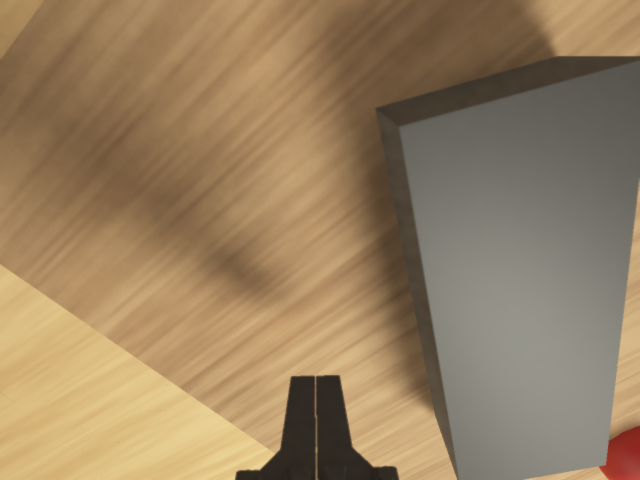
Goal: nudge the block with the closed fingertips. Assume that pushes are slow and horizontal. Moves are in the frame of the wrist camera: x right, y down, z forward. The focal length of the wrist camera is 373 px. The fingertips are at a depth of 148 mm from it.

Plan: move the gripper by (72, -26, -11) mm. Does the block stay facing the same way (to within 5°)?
Yes.

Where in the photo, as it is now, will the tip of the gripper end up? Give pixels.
(512, 326)

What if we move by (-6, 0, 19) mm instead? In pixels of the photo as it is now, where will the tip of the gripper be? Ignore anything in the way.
(302, 369)

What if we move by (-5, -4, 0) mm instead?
(302, 376)

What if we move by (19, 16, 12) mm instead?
(360, 412)

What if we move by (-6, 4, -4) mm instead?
(299, 399)

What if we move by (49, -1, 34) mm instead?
(416, 355)

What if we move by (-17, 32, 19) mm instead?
(277, 440)

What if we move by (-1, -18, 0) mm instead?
(311, 341)
